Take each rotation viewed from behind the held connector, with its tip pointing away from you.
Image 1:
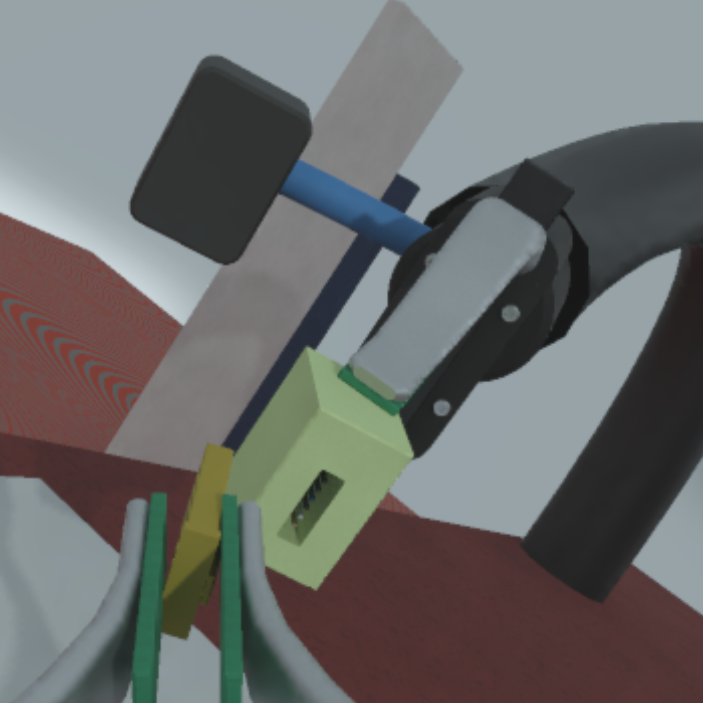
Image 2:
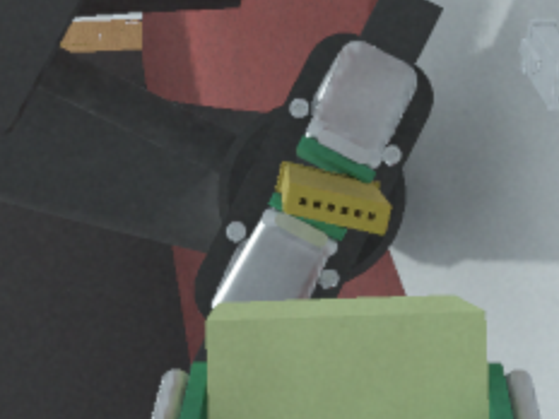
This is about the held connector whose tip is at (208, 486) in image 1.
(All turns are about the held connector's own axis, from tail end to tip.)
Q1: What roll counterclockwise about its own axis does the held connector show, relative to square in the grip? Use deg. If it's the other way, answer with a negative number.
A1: -15
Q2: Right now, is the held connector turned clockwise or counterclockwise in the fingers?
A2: clockwise
